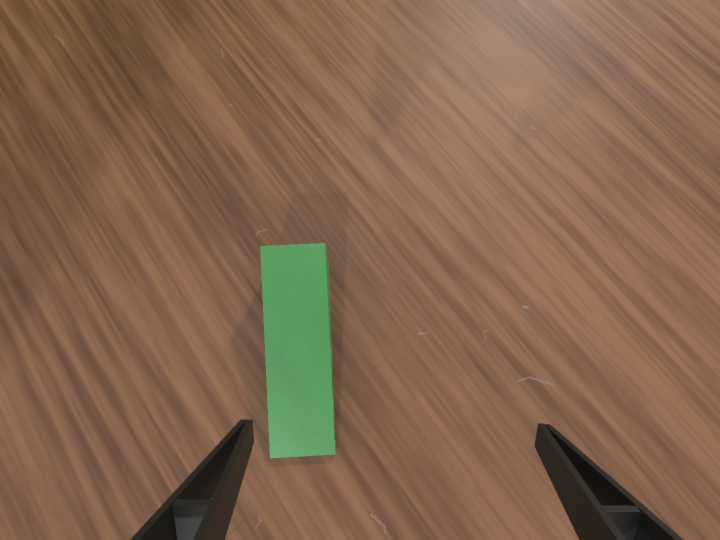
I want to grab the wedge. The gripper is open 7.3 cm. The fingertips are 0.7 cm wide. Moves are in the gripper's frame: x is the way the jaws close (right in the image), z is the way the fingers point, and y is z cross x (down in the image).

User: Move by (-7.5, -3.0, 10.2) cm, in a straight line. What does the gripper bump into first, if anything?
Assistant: Nothing

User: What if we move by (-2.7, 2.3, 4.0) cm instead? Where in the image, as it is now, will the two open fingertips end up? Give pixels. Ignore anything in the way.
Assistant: (207, 411) and (409, 414)

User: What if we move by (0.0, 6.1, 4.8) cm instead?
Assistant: (289, 482) and (471, 485)

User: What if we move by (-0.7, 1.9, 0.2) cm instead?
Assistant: (235, 483) and (500, 487)

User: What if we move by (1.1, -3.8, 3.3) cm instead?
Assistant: (306, 256) and (547, 260)
